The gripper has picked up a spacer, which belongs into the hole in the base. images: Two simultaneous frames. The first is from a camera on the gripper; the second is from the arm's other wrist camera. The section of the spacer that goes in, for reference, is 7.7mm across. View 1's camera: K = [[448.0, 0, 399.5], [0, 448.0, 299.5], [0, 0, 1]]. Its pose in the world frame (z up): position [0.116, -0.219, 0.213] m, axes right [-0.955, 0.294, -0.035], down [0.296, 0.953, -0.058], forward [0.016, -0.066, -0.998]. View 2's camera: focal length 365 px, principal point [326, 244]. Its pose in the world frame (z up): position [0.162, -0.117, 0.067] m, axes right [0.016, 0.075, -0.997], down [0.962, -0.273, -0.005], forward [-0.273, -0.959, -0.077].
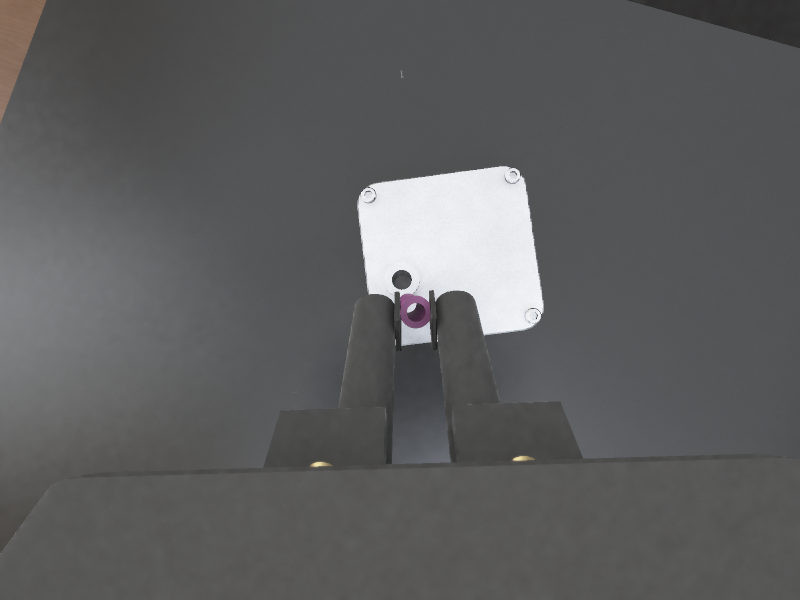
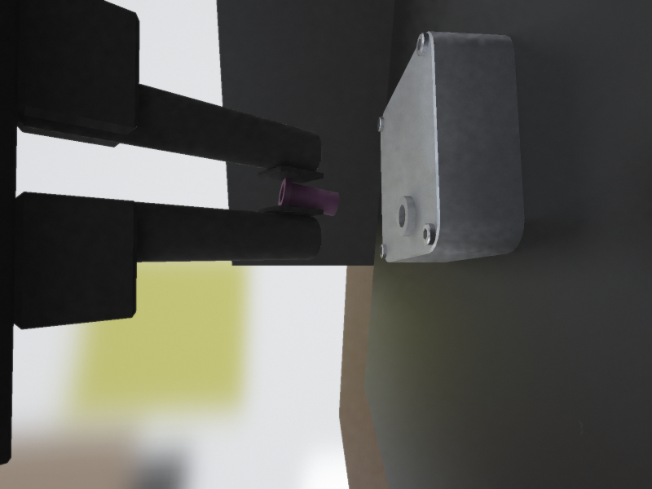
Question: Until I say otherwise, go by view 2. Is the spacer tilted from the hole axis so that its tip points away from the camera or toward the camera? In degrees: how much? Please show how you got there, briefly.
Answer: If it were straight, the spacer would be seen about 84° from end-on
It's seen about 74° from end-on
Its back end leans 84 - 74 = 10° toward the camera, so its tip points away from the camera
Answer: away, 10°
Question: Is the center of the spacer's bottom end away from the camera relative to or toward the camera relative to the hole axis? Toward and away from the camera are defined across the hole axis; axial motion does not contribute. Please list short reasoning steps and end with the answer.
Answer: Tip at [335, 204], hole at [401, 216]
Gap along the axis ≈ 25.6 mm
Pushed straight in, it lands at [411, 205]
Its miss has a component of 9.4 px toward the camera
Scale that way ≈ 0.85 px/mm
Offset = 9.4 / 0.85 = 11.1 mm
Answer: toward
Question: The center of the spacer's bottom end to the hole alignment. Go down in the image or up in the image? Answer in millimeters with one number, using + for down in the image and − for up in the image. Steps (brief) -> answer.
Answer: Tip at [335, 204], hole at [401, 216]
Gap along the axis ≈ 25.6 mm
Pushed straight in, it lands at [411, 205]
Its miss has a component of 10.9 px up in the image
Scale that way ≈ 2.89 px/mm
Offset = 10.9 / 2.89 = 3.8 mm
Answer: 3.8
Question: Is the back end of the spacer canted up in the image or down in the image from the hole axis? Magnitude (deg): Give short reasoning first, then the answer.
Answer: Tip at [335, 204]
10 mm back along its center line: [305, 198]
If it were straight, that would be at [304, 203]
The difference has a component of 5.5 px up in the image
At about 3.12 px/mm, that's 5.5 / 3.12 = 1.8 mm
Its back end leans asin(1.8 / 10) = 10° that way, so its tip points down in the image
Answer: up, 10°
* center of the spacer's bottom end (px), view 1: [407, 304]
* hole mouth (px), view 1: [401, 279]
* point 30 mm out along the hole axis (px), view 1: [399, 270]
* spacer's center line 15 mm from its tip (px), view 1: [414, 311]
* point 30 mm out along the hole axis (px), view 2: [319, 215]
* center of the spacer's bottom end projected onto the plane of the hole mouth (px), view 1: [409, 307]
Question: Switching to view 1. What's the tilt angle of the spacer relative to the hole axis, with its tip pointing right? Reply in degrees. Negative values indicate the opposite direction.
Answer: -9
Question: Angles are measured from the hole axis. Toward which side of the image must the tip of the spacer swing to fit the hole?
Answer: Right
